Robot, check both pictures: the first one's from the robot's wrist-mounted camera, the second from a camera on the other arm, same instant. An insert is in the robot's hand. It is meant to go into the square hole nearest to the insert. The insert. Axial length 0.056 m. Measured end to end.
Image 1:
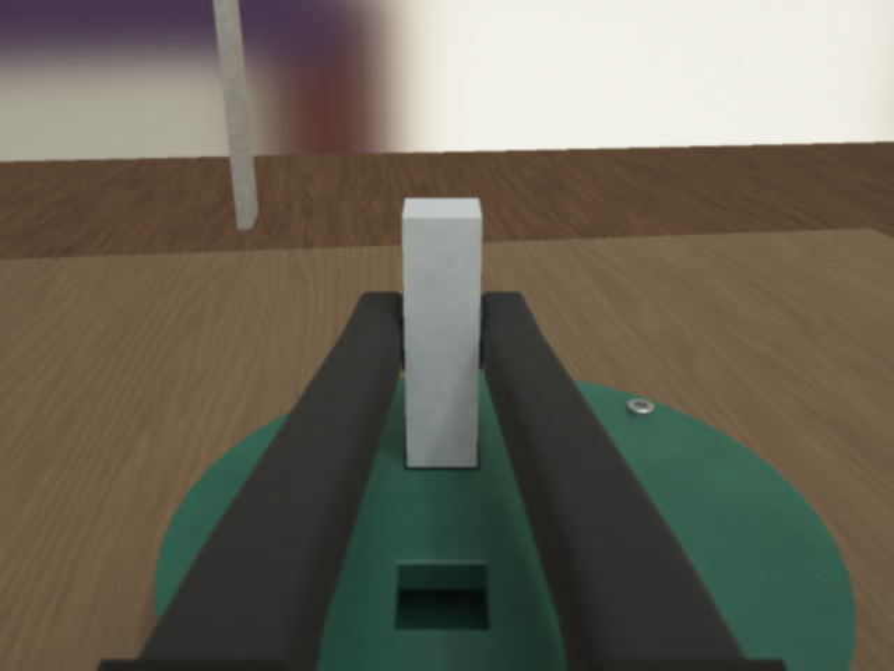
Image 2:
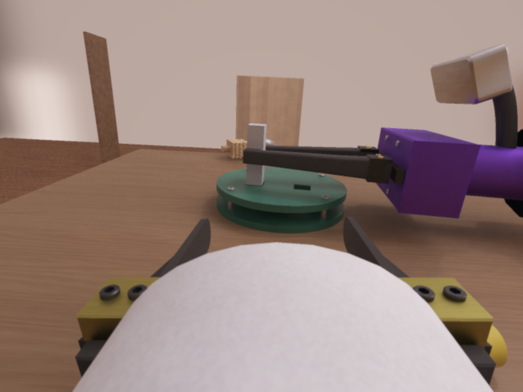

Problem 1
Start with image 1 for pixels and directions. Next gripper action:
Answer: It's lined up and straight, so guide it straight in.
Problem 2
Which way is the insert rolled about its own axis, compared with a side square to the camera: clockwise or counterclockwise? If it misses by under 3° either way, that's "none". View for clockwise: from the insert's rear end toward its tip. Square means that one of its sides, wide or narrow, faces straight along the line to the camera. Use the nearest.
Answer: none
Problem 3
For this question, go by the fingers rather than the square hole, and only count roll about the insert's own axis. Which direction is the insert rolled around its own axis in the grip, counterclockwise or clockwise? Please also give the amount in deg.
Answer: 0.0°
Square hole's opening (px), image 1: (442, 448)
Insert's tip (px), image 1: (442, 448)
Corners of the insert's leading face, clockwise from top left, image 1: (409, 430), (474, 430), (476, 467), (407, 467)
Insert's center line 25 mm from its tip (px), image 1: (442, 348)
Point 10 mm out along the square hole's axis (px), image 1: (442, 410)
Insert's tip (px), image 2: (255, 182)
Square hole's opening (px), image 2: (255, 183)
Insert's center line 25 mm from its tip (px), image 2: (256, 157)
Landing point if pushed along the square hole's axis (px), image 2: (255, 183)
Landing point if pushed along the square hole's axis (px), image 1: (442, 448)
